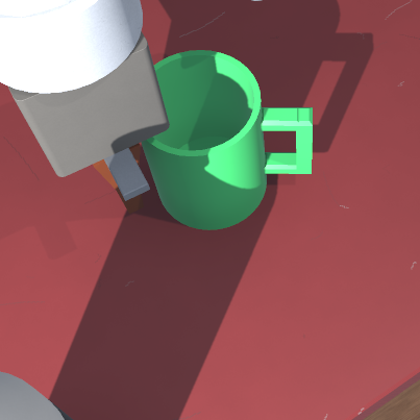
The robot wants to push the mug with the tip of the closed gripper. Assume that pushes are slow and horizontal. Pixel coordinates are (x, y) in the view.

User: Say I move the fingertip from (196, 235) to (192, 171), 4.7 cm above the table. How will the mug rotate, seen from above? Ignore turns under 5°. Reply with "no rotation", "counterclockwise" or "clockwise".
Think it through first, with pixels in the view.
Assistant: In the view, it goes mostly up.
The center of mass is at (217, 149). Projected to the push's height, it's at (215, 140).
The push's line passes left of the center of mass.
Pushing up, left of the center of mass, turns it clockwise.
Answer: clockwise
